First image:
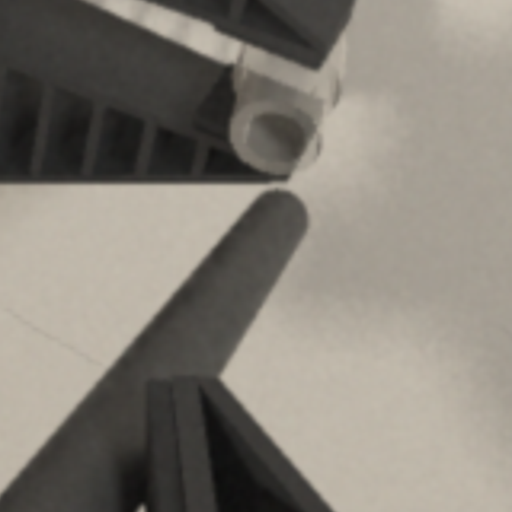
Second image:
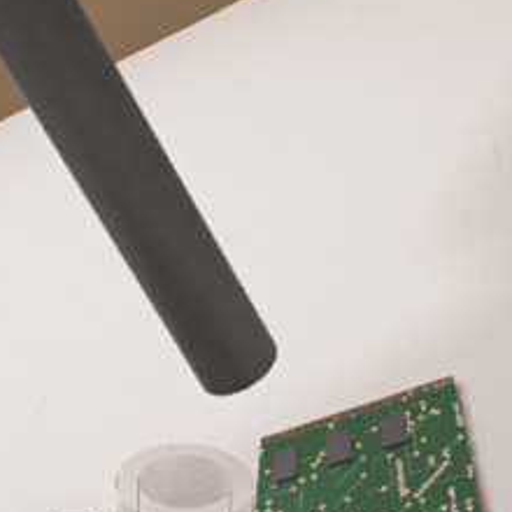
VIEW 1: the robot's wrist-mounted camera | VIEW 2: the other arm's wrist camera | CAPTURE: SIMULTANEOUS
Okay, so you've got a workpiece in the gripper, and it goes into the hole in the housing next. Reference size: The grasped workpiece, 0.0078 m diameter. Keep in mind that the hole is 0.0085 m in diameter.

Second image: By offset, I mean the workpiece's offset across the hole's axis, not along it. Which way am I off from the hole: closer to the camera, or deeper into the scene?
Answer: Deeper into the scene.
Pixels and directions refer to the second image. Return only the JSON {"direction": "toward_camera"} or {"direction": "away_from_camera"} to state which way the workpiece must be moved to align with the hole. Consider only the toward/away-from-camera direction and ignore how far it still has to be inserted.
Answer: {"direction": "toward_camera"}
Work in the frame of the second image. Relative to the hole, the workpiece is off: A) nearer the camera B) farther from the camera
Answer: B
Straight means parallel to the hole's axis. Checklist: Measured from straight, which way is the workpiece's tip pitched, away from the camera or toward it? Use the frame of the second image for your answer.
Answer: The tip is pitched 10° away from the camera.
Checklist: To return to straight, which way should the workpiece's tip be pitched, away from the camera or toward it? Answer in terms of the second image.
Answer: The tip should be pitched 10° toward the camera.
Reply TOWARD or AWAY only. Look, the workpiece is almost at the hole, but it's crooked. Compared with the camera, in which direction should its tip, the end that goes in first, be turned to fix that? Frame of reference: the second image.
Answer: TOWARD
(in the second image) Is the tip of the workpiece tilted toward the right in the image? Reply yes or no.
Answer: yes
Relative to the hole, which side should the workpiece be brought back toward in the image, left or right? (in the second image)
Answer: Left
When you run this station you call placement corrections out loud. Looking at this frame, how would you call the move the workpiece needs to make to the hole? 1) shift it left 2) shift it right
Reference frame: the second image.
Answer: 1
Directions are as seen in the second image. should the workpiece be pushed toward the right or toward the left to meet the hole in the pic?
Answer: toward the left
